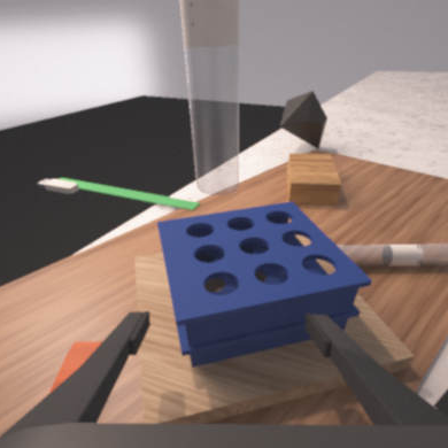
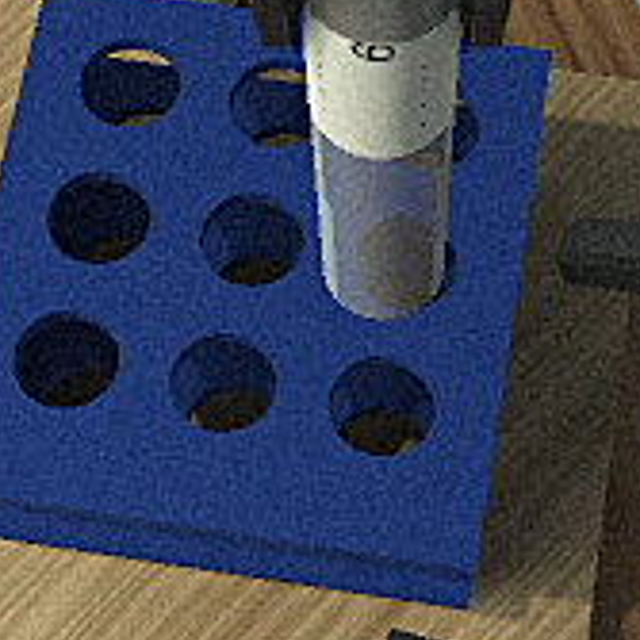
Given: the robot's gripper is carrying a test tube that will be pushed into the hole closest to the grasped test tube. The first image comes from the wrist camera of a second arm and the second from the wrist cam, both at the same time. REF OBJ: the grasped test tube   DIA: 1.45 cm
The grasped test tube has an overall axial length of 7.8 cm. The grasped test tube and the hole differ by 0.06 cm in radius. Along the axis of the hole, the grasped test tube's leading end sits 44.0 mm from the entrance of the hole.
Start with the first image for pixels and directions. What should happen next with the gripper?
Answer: It's lined up and straight, so push it straight in.
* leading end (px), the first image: [218, 187]
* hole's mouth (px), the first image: [221, 283]
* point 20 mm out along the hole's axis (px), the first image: [219, 245]
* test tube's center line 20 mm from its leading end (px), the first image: [215, 124]
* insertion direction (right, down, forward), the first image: [0.04, 0.77, 0.64]
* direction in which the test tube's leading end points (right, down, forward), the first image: [0.04, 0.77, 0.63]
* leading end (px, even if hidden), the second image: [383, 268]
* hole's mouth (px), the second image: [382, 405]
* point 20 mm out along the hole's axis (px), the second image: [382, 350]
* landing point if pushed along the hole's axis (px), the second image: [383, 404]
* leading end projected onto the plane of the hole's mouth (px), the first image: [221, 283]
